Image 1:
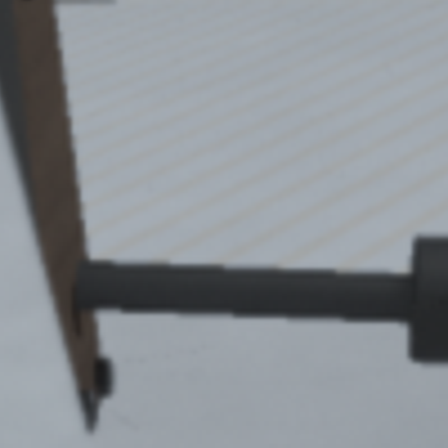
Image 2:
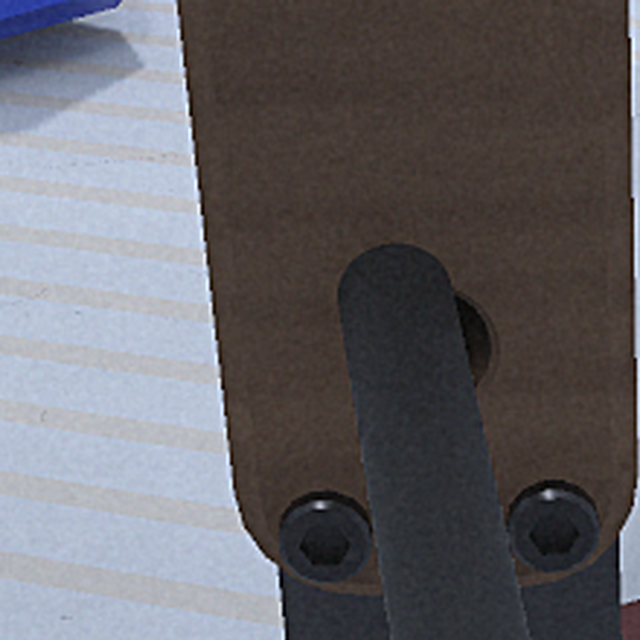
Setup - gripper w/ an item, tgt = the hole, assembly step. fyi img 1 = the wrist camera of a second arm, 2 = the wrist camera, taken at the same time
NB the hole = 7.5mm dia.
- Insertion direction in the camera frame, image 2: [-0.09, -0.55, 0.83]
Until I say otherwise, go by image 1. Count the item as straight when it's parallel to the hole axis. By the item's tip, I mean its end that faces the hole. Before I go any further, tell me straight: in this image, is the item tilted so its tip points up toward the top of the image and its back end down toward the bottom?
Yes
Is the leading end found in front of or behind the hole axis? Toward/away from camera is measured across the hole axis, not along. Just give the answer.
In front
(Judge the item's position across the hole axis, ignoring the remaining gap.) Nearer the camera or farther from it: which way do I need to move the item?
Farther from it.
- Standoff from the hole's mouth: 0.7 mm
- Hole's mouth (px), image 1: (78, 310)
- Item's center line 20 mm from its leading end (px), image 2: (432, 490)
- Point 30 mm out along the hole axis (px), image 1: (304, 294)
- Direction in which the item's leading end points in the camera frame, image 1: [-1.00, -0.04, 0.00]
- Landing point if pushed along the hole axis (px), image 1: (72, 285)
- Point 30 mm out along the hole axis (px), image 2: (432, 597)
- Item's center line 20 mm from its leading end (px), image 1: (231, 291)
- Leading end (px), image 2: (394, 294)
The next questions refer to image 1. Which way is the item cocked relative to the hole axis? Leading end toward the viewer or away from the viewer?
Toward
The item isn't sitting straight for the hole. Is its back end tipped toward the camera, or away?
Away
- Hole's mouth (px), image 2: (428, 351)
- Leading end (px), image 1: (77, 285)
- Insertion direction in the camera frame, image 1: [-0.99, 0.07, 0.13]
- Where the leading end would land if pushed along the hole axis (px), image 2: (395, 289)
